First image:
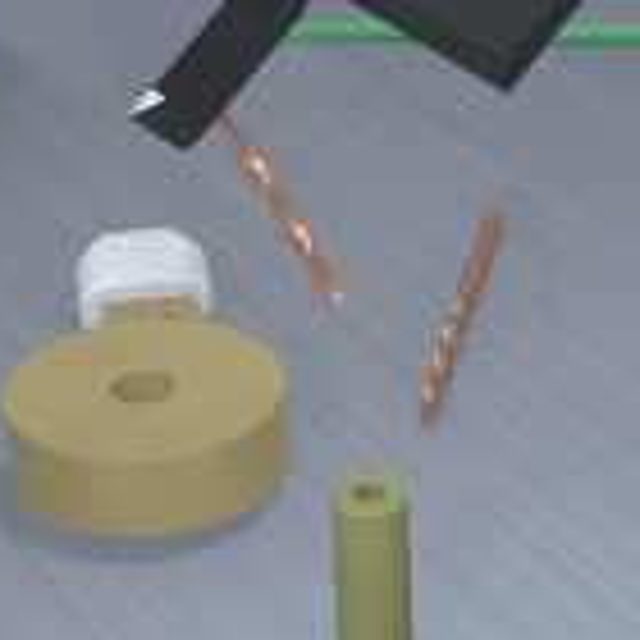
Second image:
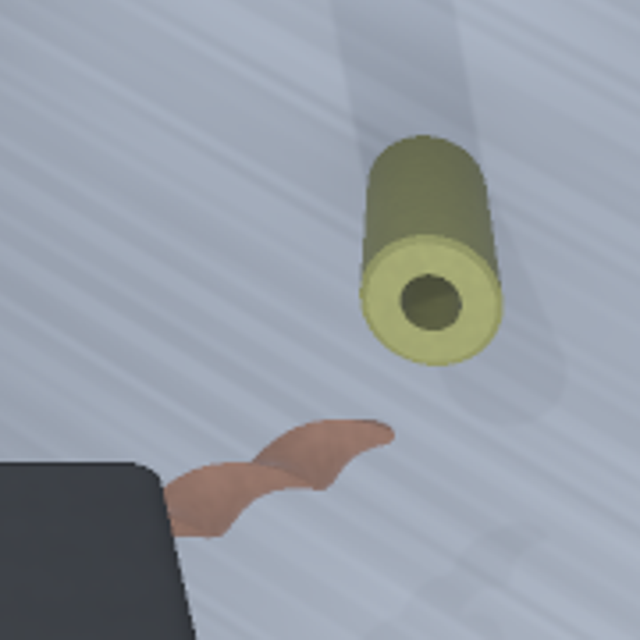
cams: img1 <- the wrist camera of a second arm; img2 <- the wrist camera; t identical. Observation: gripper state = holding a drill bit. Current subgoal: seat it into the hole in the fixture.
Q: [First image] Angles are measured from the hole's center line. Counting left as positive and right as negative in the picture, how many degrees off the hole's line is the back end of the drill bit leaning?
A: 29.2°
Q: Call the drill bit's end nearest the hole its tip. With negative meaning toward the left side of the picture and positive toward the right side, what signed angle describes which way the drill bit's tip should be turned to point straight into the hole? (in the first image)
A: -29.2°
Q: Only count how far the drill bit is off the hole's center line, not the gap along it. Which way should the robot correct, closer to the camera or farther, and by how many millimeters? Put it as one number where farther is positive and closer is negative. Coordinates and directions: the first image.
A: -1.7 mm
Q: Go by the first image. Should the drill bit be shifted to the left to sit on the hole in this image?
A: No
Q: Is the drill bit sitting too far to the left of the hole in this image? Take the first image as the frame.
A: Yes
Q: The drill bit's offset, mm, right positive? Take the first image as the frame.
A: -2.5 mm
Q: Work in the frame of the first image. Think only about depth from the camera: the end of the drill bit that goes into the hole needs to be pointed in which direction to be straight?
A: Away from the camera
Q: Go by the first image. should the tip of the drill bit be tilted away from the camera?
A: yes
